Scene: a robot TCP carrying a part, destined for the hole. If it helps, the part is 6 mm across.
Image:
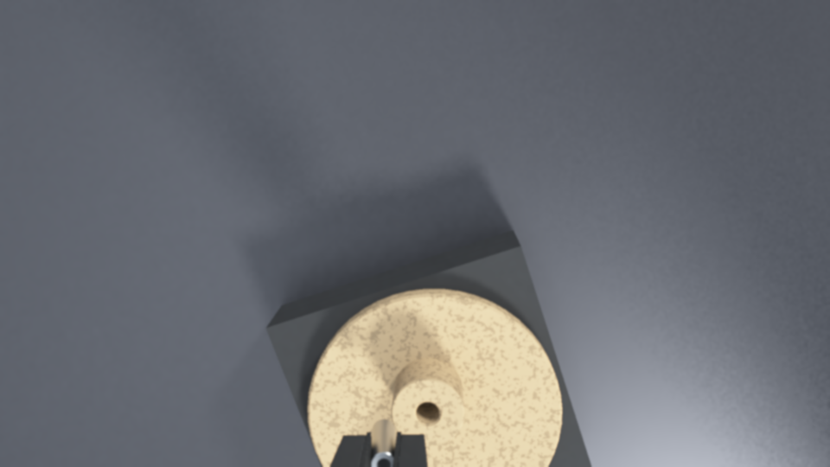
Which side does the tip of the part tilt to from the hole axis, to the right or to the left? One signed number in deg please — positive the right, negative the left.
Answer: -3.9
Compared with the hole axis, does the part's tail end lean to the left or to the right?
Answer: right
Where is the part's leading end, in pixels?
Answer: (383, 430)
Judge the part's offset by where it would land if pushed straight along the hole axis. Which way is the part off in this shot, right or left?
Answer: It's off to the left.
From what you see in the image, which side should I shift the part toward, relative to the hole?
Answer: The right
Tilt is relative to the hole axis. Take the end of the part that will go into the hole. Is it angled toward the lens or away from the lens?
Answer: Away from the lens
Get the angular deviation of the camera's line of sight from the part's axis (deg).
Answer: 21.9 degrees
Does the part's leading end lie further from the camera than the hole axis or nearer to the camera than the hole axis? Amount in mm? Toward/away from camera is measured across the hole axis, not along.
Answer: further, 4 mm
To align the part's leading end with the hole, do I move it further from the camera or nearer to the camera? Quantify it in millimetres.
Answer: nearer, 4 mm
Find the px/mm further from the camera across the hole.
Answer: 3.5
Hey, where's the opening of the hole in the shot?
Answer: (427, 413)
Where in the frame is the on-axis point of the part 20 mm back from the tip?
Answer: (383, 463)
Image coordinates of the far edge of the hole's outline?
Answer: (426, 424)
